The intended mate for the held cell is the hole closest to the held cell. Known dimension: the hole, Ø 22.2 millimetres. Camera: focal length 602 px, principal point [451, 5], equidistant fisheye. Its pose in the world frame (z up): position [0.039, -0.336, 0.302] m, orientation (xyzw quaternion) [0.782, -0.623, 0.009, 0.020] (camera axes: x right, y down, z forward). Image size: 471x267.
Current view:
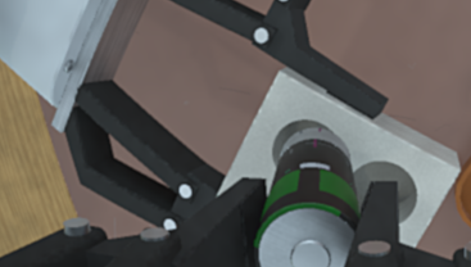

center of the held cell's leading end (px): [315, 162]
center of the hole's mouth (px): [307, 154]
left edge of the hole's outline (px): [272, 153]
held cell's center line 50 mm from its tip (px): [312, 220]
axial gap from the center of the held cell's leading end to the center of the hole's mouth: 7.8 mm

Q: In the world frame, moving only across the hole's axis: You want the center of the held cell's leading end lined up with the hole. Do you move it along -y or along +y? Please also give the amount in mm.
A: +y, 4.0 mm

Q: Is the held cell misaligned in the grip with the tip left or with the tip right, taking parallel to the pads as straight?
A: left

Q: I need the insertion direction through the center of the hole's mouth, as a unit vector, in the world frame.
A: [-0.01, 0.01, -1.00]

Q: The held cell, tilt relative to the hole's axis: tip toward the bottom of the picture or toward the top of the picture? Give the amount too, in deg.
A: down, 1 degree

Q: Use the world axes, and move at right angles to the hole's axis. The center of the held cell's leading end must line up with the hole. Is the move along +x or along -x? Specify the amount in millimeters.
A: -x, 0.7 mm

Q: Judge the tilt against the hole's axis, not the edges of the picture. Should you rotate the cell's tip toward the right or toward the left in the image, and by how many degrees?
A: Toward the right, 9°

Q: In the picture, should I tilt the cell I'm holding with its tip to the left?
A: No

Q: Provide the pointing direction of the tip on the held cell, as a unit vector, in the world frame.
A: [-0.06, 0.16, -0.99]
